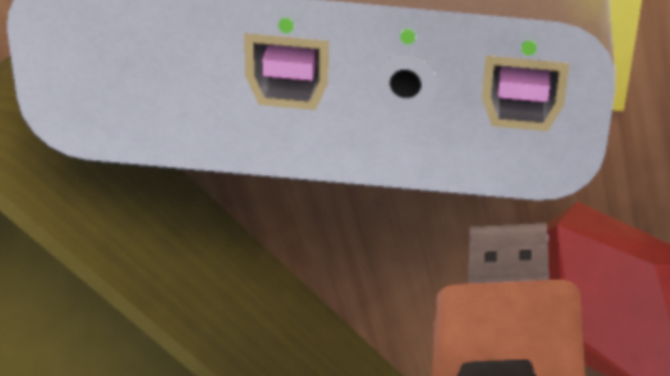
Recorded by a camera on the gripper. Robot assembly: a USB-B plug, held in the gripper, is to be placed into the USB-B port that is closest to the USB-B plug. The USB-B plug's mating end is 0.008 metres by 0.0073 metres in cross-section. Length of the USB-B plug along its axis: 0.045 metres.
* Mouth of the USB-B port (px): (523, 94)
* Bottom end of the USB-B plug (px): (510, 252)
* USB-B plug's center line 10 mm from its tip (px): (510, 310)
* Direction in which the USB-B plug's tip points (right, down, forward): [0.01, -0.65, 0.76]
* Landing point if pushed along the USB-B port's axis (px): (517, 76)
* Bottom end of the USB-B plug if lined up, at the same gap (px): (518, 271)
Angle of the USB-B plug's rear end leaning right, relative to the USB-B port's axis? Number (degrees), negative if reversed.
1
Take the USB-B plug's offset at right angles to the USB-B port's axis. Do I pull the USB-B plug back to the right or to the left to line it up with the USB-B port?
right
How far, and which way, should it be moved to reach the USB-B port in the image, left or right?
0.9 mm right
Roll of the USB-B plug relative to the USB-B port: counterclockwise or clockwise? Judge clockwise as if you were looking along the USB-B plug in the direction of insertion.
Counterclockwise
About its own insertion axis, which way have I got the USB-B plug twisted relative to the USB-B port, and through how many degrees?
Counterclockwise, through 9 degrees.
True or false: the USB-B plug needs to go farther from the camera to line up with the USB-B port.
True
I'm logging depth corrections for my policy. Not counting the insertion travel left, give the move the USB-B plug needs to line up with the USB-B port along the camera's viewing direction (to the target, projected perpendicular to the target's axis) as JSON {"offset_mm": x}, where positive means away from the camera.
{"offset_mm": 2.5}
